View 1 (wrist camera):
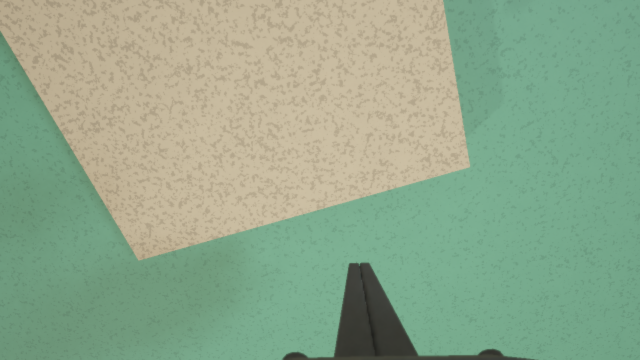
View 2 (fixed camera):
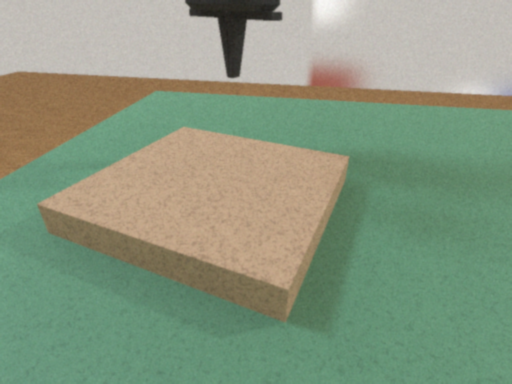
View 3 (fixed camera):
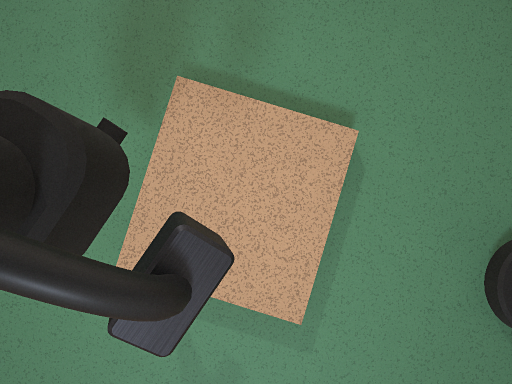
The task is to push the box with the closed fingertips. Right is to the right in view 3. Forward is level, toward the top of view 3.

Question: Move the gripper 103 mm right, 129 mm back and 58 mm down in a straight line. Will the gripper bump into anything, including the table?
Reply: No.
